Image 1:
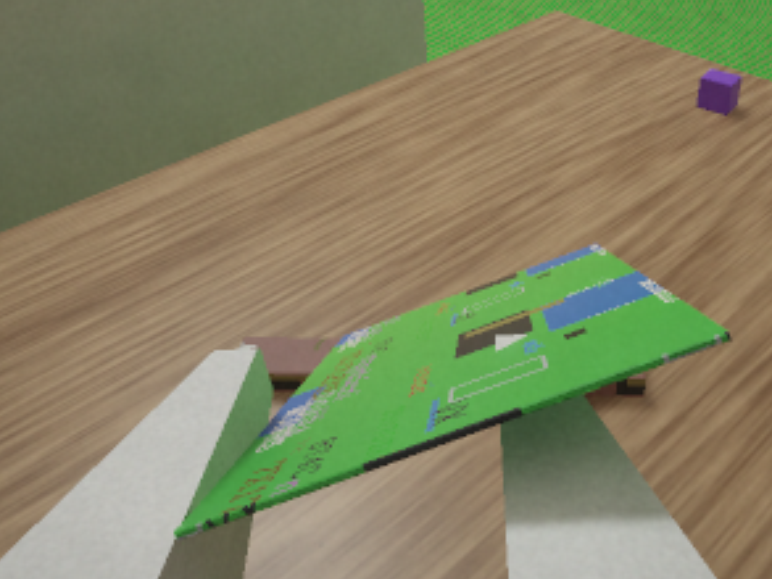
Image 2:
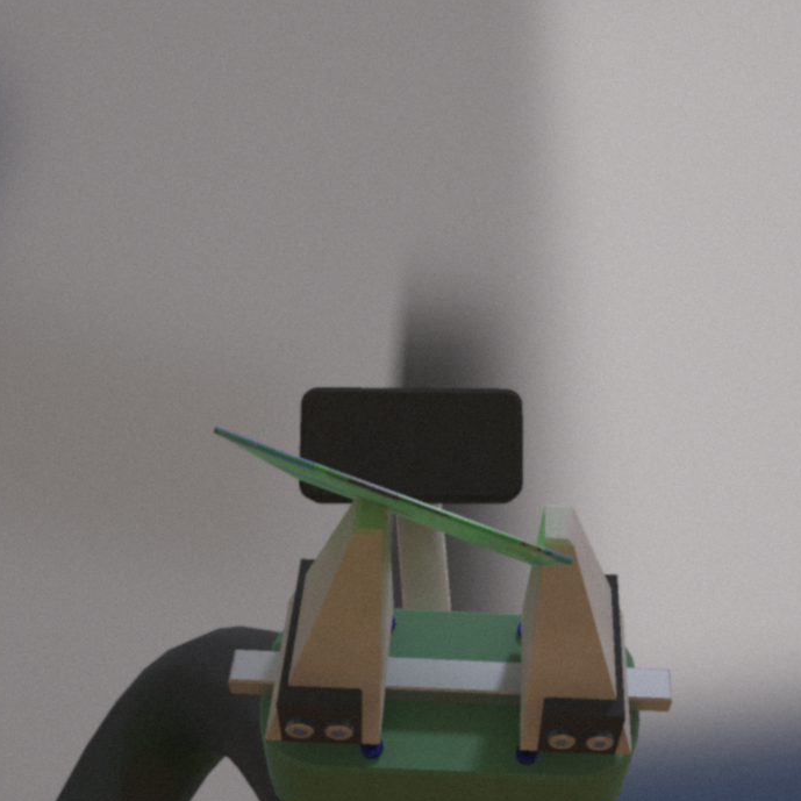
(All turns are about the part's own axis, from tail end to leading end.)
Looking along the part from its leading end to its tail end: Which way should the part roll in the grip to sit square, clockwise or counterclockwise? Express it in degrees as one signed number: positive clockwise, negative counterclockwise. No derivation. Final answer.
-17
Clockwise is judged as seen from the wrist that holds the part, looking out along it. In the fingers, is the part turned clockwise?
no
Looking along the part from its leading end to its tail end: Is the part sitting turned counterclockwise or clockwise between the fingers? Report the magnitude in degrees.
17° clockwise
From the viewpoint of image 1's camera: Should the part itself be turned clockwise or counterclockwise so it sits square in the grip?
clockwise
